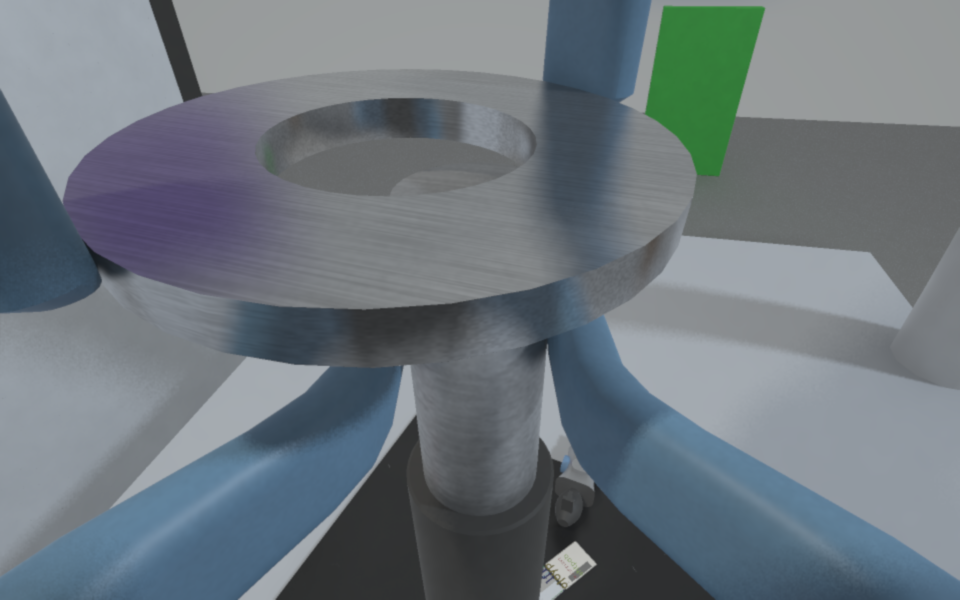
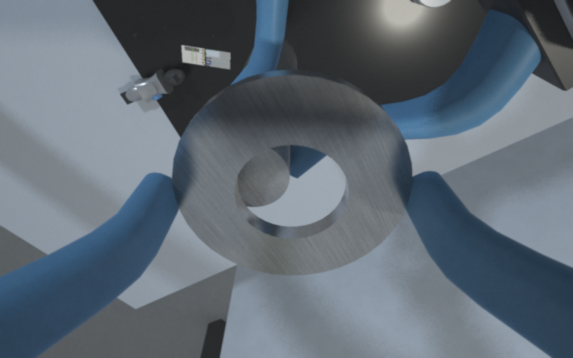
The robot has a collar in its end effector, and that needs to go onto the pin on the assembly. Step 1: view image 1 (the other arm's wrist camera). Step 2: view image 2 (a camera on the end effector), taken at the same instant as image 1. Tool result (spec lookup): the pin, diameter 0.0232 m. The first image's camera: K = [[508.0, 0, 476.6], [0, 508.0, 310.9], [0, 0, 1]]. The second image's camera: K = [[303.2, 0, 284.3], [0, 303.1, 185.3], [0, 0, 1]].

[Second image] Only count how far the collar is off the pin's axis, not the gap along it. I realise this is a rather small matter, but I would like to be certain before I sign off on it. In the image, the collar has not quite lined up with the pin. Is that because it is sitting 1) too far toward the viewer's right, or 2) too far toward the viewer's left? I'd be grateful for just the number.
1
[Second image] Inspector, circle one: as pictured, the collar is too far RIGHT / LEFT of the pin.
Right
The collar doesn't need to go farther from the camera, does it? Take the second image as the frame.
Yes, it does.
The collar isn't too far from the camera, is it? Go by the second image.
No, it isn't.
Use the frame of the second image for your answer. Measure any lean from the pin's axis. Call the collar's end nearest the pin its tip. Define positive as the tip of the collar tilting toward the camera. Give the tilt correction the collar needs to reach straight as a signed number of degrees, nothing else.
3
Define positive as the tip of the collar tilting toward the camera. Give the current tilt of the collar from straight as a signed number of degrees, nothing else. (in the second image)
-3
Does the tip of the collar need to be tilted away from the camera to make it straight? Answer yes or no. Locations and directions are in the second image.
no
